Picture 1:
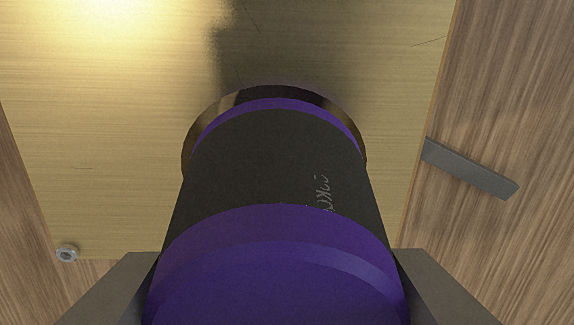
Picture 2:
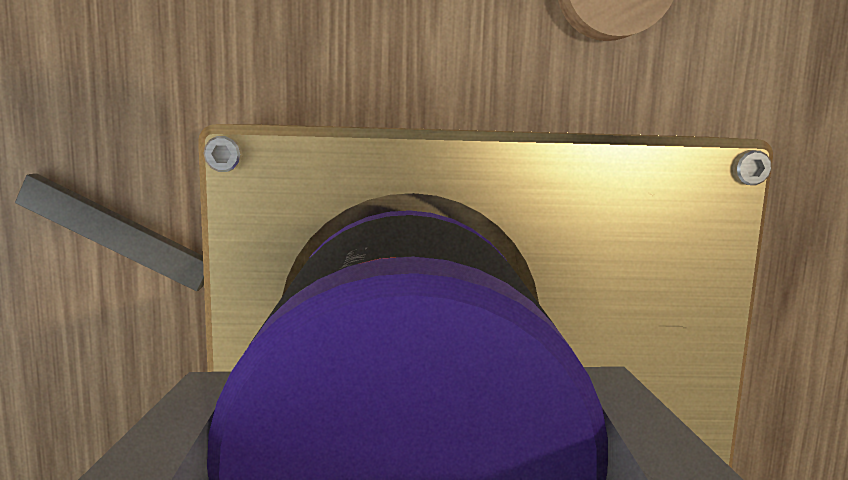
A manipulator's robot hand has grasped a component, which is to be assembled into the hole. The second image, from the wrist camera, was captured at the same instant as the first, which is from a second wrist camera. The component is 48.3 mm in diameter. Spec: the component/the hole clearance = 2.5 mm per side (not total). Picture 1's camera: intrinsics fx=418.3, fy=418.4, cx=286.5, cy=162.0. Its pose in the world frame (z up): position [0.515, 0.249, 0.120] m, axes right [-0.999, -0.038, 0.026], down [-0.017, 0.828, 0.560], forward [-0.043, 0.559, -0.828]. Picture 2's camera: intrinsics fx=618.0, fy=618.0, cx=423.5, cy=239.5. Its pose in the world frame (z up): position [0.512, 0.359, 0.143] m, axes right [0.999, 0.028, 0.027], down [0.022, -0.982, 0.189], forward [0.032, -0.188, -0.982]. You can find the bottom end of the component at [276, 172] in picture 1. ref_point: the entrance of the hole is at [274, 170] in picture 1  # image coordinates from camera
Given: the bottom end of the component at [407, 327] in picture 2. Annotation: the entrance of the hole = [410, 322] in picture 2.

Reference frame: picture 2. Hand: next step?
It's lined up and straight, so push it straight in.
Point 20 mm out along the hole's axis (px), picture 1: [274, 217]
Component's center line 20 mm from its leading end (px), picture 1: [276, 219]
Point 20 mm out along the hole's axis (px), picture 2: [411, 359]
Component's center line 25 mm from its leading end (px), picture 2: [408, 377]
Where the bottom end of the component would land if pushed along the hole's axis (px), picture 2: [407, 324]
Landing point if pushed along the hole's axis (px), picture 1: [276, 169]

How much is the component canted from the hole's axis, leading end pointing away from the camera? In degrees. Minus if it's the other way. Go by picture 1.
0
